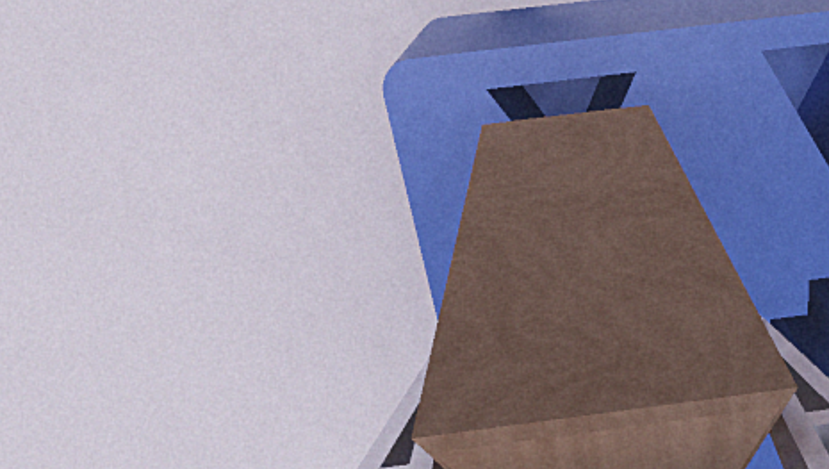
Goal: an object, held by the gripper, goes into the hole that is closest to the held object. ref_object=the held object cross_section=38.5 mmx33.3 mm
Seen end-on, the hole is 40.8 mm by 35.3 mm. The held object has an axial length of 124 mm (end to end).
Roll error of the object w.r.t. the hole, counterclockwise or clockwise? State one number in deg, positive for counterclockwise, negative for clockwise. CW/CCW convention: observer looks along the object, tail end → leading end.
0
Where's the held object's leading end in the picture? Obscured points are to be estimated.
(571, 160)
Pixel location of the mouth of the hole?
(567, 124)
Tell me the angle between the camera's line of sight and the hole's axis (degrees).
14
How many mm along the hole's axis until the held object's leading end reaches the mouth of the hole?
Unclear when looking along the axis: roughly 15 to 39 mm. A look from the side would settle it.
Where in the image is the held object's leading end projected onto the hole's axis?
(571, 161)
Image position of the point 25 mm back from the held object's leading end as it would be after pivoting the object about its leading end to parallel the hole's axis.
(576, 194)
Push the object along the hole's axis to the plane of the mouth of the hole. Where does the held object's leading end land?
(567, 123)
